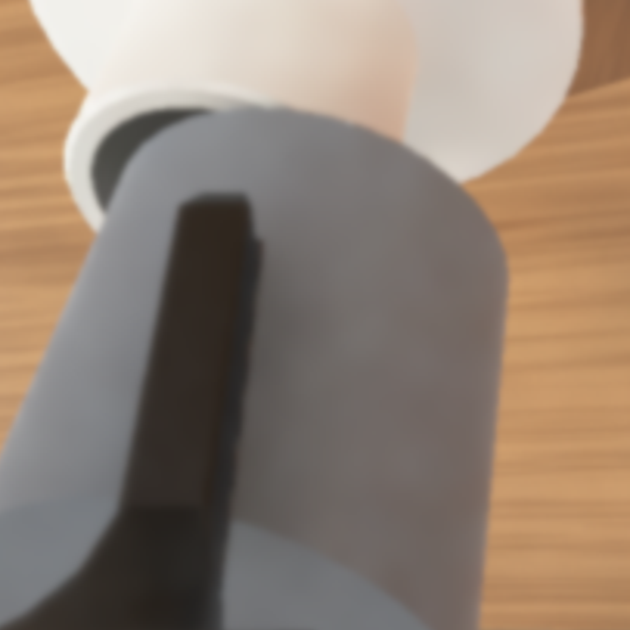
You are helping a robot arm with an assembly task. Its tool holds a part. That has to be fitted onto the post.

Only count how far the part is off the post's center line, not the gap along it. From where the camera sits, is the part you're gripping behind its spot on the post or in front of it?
Behind

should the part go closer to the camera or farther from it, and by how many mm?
closer to the camera, 1.1 mm

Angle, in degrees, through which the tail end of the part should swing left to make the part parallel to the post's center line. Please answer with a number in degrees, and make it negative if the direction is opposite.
0

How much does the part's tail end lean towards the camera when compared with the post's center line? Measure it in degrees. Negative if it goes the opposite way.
0
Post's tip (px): [219, 204]
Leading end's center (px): [309, 248]
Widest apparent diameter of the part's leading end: 403 px
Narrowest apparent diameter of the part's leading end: 251 px
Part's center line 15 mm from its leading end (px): [255, 456]
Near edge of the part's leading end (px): [352, 119]

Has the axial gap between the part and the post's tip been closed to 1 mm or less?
Yes
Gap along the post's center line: 0.4 mm
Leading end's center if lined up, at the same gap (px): [218, 209]
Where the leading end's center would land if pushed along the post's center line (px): [310, 243]
